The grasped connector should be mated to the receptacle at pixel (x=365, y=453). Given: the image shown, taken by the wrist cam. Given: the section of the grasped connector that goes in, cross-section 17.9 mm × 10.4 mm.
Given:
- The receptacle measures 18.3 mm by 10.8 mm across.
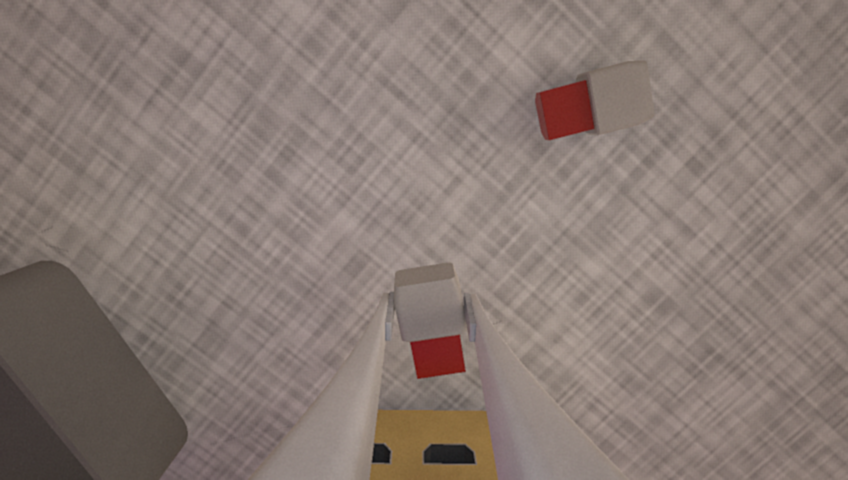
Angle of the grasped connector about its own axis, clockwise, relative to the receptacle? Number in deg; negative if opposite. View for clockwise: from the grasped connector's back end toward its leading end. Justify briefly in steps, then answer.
Across its leading end, its midline runs from (417, 371) to (464, 364)
Matched to the receptacle, that would run from (417, 371) to (464, 364)
So it's rolled about 0°
Answer: 0
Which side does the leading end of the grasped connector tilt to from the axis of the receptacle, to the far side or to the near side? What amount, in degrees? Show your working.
If it were straight, the grasped connector would be seen about 62° from end-on
It's seen about 55° from end-on
Its back end leans 62 - 55 = 7° to the near side, so its leading end points to the far side
Answer: 7 deg to the far side
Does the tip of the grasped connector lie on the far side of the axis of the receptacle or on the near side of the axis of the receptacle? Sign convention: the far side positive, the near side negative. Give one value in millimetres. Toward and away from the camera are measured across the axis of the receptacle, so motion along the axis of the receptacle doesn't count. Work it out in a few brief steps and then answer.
Leading end at (440, 367), receptacle at (365, 453)
Gap along the axis ≈ 28.7 mm
Pushed straight in, it lands at (439, 435)
Its miss has a component of 16.8 px to the far side
Scale that way ≈ 1.7 px/mm
Offset = 16.8 / 1.7 = 9.9 mm
Answer: 9.9
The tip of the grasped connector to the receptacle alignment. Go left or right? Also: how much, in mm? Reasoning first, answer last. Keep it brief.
Leading end at (440, 367), receptacle at (365, 453)
Gap along the axis ≈ 28.7 mm
Pushed straight in, it lands at (439, 435)
Its miss has a component of 73.5 px right
Scale that way ≈ 2.68 px/mm
Offset = 73.5 / 2.68 = 27.4 mm
Answer: 27.4 mm left
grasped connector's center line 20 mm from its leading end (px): (432, 320)
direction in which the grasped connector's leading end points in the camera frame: [0.16, 0.92, 0.35]
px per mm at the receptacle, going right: 2.8
